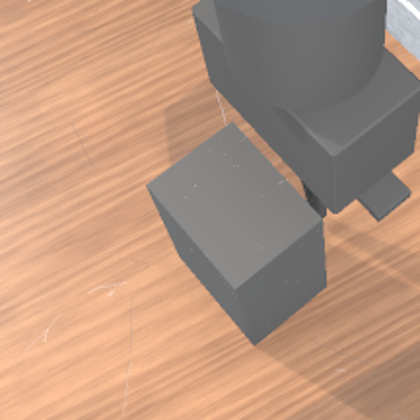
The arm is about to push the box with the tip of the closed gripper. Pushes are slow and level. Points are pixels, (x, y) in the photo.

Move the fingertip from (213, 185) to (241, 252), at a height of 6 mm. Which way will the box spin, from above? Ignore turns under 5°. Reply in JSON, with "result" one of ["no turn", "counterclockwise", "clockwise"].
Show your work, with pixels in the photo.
In the photo, it goes mostly down.
The center of mass is at (244, 240). Projected to the push's height, it's at (251, 267).
The push's line passes through the center of mass.
Pushing down, through the center of mass, slides it with almost no turn.
Answer: {"result": "no turn"}
